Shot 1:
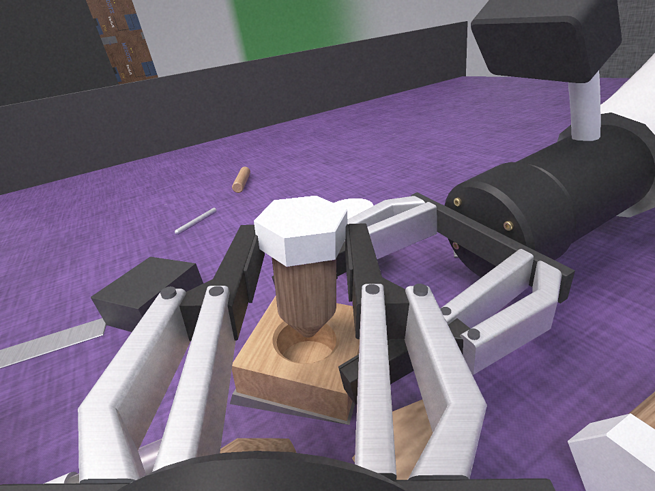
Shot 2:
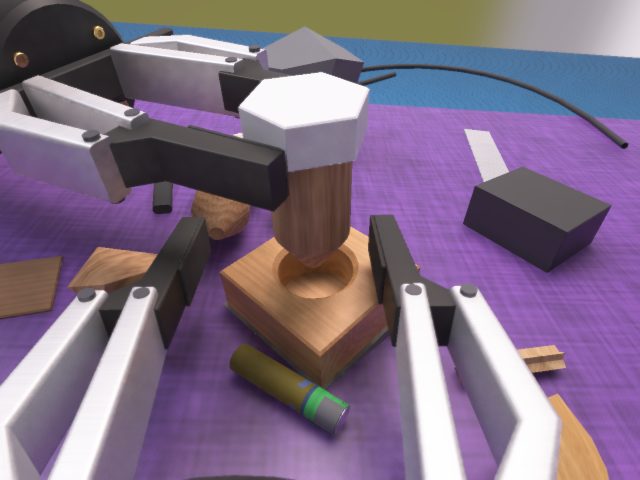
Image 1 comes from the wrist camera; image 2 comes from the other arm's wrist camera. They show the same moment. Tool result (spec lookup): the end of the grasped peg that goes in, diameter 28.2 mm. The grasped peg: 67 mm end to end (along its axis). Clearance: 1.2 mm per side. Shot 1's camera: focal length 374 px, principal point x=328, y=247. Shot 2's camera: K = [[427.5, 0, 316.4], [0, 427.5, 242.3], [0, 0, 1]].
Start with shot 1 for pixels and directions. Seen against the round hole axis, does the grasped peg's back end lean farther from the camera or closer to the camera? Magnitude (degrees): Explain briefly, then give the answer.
Tip at x=308, y=332
50 mm back along its center line: x=303, y=248
If it were straight, that would be at x=304, y=248
The difference has a component of 0.4 px farther from the camera
At about 1.23 px/mm, that's 0.4 / 1.23 = 0.3 mm
Its back end leans asin(0.3 / 50) = 0° that way
Final answer: 0°
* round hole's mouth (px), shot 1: x=306, y=336
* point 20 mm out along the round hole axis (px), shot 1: x=304, y=306
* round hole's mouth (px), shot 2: x=315, y=265
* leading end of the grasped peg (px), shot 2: x=313, y=261
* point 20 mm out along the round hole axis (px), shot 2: x=313, y=227
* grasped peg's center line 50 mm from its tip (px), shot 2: x=307, y=147
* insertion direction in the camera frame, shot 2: [0.03, 0.74, 0.67]
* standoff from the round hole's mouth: 3.3 mm
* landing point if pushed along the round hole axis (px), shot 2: x=313, y=267
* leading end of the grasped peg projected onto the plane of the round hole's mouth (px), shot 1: x=308, y=337

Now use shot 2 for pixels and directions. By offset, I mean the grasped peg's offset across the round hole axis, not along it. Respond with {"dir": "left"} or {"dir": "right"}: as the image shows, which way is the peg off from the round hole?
{"dir": "left"}

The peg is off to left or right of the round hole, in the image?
Left
